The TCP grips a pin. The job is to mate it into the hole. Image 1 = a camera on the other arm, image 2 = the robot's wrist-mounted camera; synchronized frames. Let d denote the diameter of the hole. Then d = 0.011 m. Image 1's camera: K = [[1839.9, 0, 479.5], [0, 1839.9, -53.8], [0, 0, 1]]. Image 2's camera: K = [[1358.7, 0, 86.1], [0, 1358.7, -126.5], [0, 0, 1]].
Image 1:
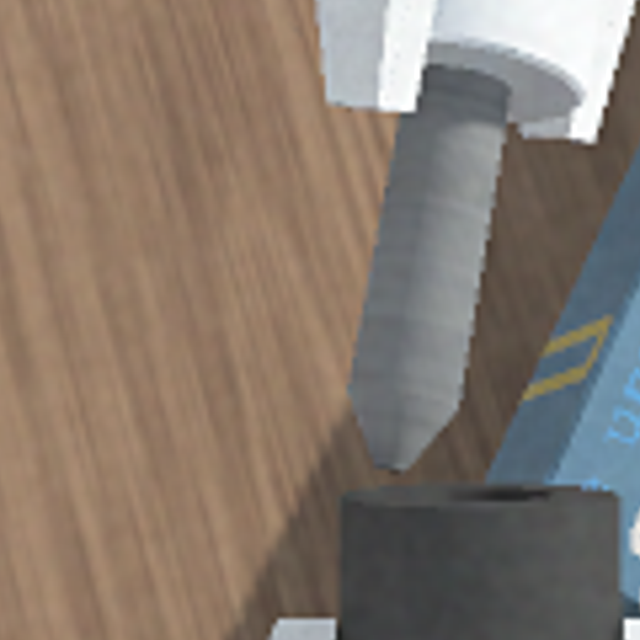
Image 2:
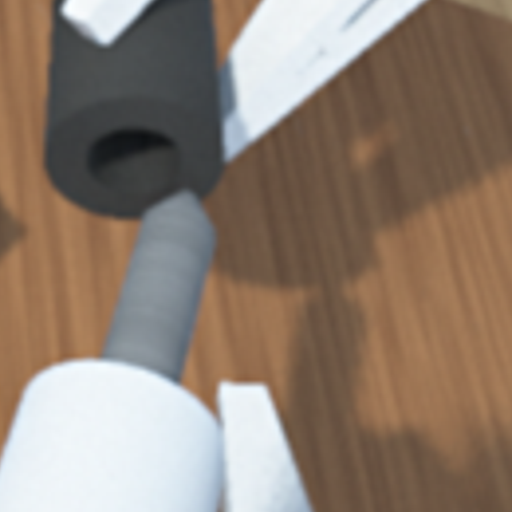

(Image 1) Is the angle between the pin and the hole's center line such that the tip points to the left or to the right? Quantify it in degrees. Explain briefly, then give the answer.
Tip at (390, 469)
30 mm back along its center line: (459, 81)
If it were straight, that would be at (393, 60)
The difference has a component of 65.1 px to the right
At about 12.91 px/mm, that's 65.1 / 12.91 = 5.0 mm
Its rear end leans asin(5.0 / 30) = 10° that way, so its tip points to the left
Answer: Left, 10°

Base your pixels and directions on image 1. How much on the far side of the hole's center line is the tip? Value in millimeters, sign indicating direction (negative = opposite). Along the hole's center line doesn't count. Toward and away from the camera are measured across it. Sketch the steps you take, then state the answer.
Image 1: tip at (390, 469), hole at (480, 494)
Image 2: tip at (187, 198), hole at (134, 161)
Let g be the gap along the axis, d the offset away from image 1's camera, and s the offset to the right in image 1
s ≈ -6.6 mm
In image 1 it looks 1.8 mm out along the axis: 1.0 g + 0.09 d = 1.8
In image 2 it looks 6.0 mm across the axis (right is positive): -0.83 d - 0.55 s = 6.0
Solving: g = 2.1 mm, d = -2.9 mm
Answer: -2.9

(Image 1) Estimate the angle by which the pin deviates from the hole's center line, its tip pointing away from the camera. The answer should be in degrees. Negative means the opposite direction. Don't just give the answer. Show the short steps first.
If it were straight, the pin would be seen about 86° from end-on
It's seen about 96° from end-on
Its rear end leans 96 - 86 = 10° further from the camera, so its tip points nearer to the camera
Answer: -10
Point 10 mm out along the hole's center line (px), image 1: (480, 356)
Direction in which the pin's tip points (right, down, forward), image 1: [-0.16, 0.91, -0.37]
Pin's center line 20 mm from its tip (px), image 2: (148, 343)
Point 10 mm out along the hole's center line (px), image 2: (134, 232)
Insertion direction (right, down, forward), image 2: [0.02, -0.59, 0.80]
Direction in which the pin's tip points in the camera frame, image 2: [0.26, -0.54, 0.80]
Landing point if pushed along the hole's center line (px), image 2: (186, 184)
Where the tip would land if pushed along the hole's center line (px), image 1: (389, 498)

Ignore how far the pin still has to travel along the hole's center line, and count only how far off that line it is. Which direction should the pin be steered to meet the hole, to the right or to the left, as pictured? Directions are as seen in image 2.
It should be steered to the left.

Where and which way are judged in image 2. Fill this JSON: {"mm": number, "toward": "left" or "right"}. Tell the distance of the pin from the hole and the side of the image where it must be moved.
{"mm": 5.9, "toward": "left"}
